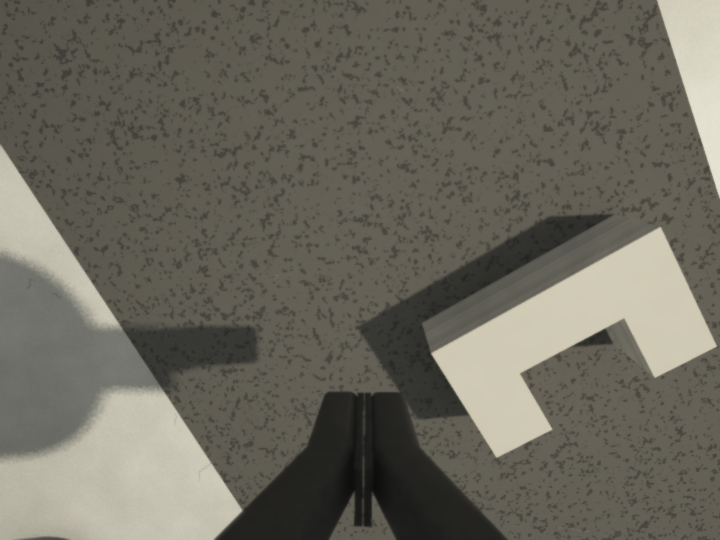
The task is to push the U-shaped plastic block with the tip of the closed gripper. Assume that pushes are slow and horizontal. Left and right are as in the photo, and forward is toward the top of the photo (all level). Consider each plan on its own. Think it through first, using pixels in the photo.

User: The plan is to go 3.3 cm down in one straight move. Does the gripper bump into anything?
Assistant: Path of the gripper's tip: [364, 416] to [364, 361]
Height above the table: 5.5 cm to 2.2 cm
Nothing is in the way.
Answer: No.

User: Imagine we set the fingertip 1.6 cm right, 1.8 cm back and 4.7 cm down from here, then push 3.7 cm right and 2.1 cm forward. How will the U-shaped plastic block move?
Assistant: Center of mass: [552, 325]
Path: [407, 388] to [514, 336]
The line of the push goes through the center of mass.
That leaves almost no lever to turn it.
Answer: It slides along with almost no turn.

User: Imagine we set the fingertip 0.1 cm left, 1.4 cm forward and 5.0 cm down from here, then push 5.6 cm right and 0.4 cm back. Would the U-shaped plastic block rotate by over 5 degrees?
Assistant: Center of mass: [552, 325]
Path: [361, 304] to [519, 316]
The line of the push goes through the center of mass.
The fingertip meets that side 54° from head-on, so it slides along it, and the force ends up right of the center of mass.
That turns it counterclockwise.
Answer: Yes.

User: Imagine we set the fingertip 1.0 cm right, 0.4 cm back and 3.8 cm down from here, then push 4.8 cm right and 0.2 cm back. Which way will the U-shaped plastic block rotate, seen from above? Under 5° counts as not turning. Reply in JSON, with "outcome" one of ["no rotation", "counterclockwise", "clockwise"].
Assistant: Center of mass: [552, 325]
Path: [393, 367] to [534, 373]
Looking along the push, its line passes 1.6 cm right of the center of mass.
Pushing on the right turns it counterclockwise.
Answer: {"outcome": "counterclockwise"}

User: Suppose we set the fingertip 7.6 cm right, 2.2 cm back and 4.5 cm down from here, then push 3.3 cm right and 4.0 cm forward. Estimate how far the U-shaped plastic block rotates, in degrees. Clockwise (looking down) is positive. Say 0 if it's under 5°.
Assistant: Center of mass: [552, 325]
Path: [575, 406] to [686, 300]
Looking along the push, its line passes 3.0 cm right of the center of mass.
Pushing on the right turns it counterclockwise.
Answer: -33
